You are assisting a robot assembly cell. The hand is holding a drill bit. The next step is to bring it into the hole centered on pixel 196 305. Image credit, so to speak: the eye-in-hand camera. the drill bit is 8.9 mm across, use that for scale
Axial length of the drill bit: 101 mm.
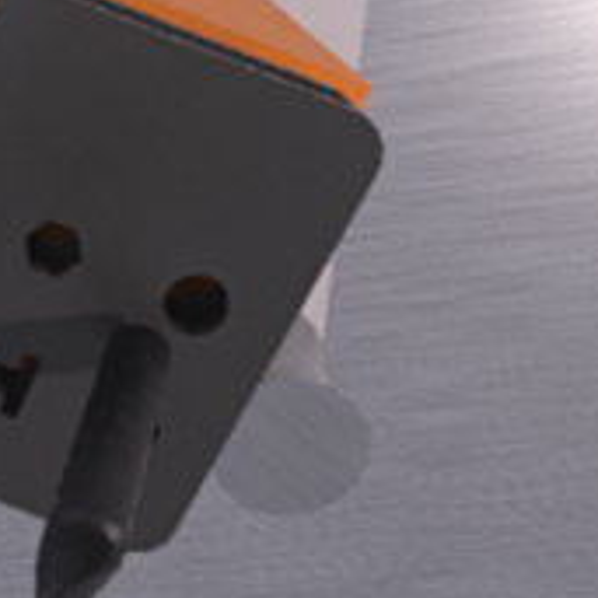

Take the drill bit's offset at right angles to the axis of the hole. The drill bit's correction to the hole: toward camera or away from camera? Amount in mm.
Toward camera, 3.6 mm.
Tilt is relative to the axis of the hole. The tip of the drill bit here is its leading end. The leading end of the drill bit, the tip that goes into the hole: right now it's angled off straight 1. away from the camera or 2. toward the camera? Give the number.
2
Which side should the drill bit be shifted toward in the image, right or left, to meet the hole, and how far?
Right, 8.7 mm
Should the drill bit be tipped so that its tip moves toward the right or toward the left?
Its tip should move toward the left.
